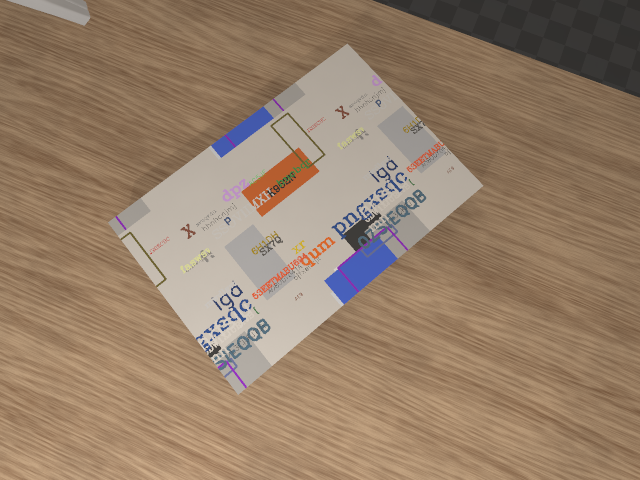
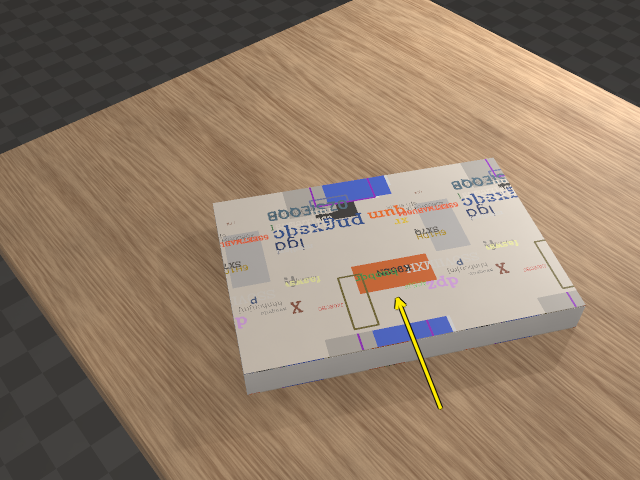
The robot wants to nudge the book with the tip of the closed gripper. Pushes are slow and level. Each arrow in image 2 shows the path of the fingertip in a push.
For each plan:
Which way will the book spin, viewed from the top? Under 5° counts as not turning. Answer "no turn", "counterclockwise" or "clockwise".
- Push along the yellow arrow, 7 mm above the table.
no turn
